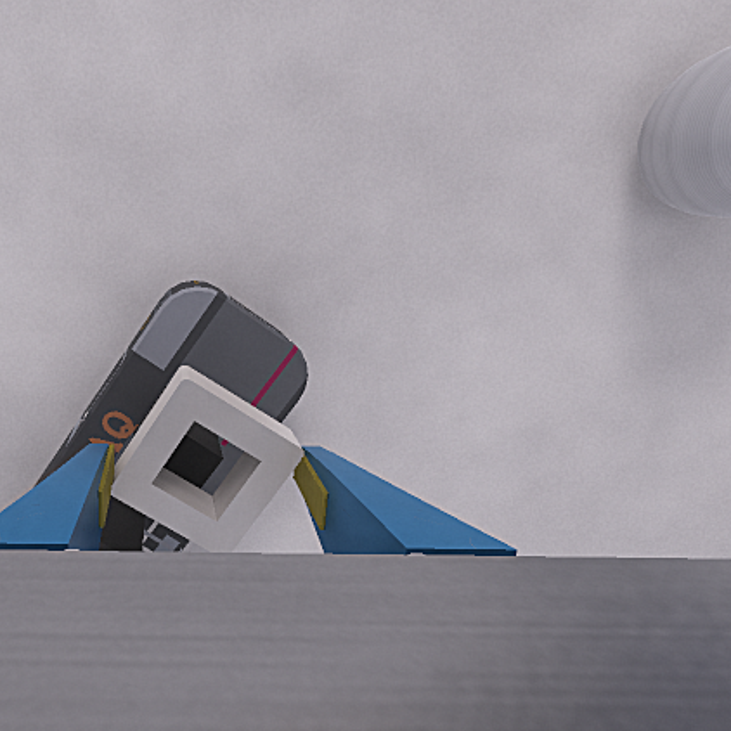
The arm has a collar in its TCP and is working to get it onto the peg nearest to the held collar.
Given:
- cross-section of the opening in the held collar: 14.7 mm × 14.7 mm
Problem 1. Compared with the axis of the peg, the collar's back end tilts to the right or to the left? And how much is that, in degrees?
0 degrees
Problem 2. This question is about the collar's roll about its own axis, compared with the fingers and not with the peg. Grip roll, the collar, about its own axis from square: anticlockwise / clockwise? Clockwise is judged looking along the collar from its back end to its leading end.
clockwise
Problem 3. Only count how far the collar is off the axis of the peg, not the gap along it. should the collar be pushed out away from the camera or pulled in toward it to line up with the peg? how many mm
pushed out away from the camera, 3.1 mm
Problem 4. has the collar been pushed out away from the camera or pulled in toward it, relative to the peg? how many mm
pulled in toward the camera, 3.1 mm
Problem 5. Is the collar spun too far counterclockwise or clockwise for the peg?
Counterclockwise
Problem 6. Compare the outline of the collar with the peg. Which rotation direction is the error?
Counterclockwise
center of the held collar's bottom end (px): (202, 450)
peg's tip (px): (174, 467)
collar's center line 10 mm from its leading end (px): (205, 471)
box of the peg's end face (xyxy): [126, 421, 223, 510]
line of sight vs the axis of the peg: 24 degrees
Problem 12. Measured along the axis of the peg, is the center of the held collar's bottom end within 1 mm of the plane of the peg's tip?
yes
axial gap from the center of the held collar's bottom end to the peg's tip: 0.1 mm
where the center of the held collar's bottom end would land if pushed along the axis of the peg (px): (202, 450)
